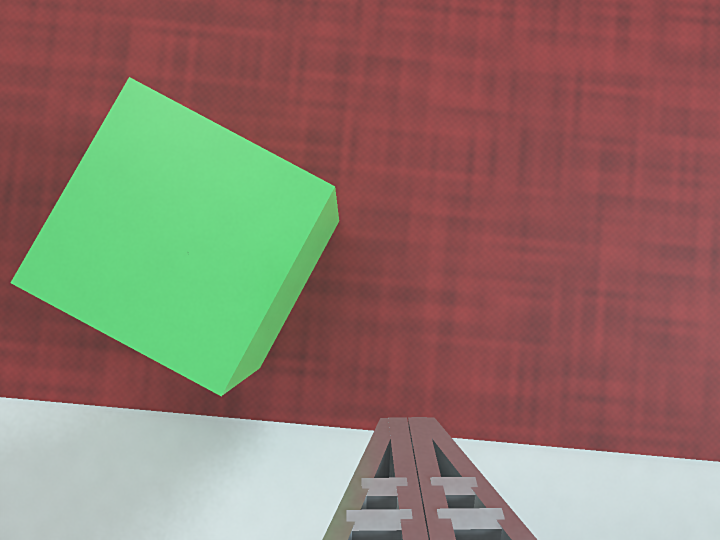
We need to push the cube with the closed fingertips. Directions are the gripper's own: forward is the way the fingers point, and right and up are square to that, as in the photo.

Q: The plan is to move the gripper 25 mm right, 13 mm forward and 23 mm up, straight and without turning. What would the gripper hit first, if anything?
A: Nothing

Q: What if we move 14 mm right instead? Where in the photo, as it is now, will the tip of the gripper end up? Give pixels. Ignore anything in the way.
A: (485, 447)
